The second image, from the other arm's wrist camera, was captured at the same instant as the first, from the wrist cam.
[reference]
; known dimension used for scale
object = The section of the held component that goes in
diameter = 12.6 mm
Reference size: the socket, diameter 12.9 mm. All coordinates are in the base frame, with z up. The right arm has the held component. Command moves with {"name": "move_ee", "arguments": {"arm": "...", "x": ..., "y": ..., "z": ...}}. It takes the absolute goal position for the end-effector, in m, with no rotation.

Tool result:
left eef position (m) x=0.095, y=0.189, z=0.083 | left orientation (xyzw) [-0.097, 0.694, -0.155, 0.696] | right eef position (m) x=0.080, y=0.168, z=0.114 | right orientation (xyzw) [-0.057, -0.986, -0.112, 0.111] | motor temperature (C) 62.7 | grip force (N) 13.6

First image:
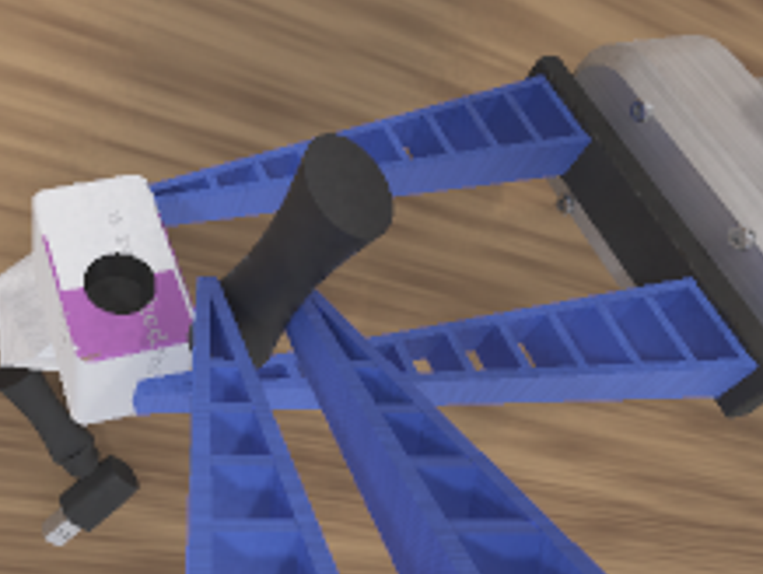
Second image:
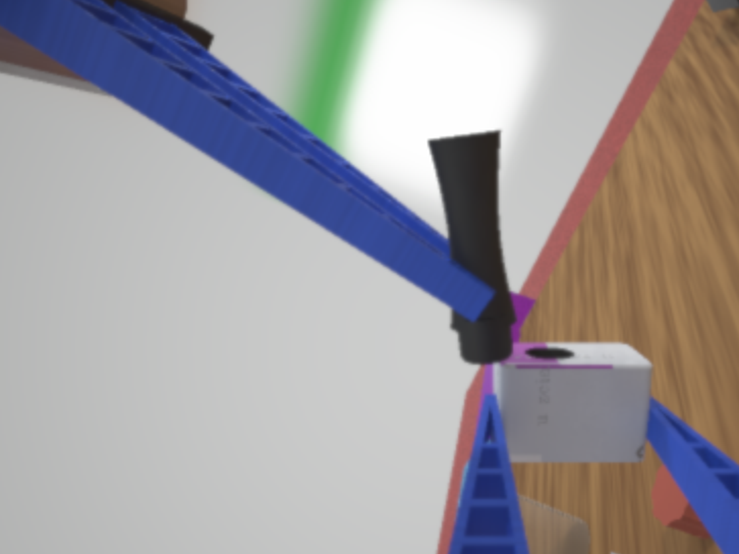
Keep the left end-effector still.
{"name": "move_ee", "arguments": {"arm": "left", "x": 0.095, "y": 0.189, "z": 0.083}}
